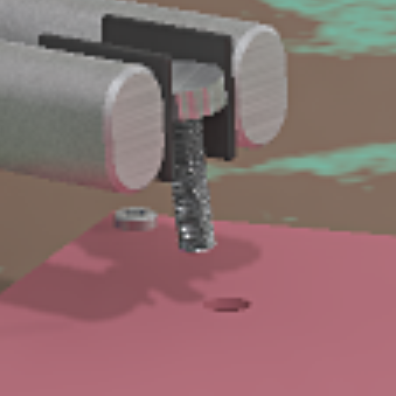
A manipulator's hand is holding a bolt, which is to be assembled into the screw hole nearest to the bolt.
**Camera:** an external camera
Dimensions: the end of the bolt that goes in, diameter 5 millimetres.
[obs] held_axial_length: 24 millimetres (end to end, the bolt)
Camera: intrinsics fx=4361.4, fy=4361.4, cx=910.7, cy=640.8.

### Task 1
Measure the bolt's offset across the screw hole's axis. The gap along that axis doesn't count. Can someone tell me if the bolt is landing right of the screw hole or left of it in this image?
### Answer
It's landing left of it.
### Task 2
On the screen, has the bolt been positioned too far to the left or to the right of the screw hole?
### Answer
It has been positioned too far to the left.
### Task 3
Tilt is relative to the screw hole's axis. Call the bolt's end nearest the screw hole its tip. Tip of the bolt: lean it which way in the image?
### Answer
Left
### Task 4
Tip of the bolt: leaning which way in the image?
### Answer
Right
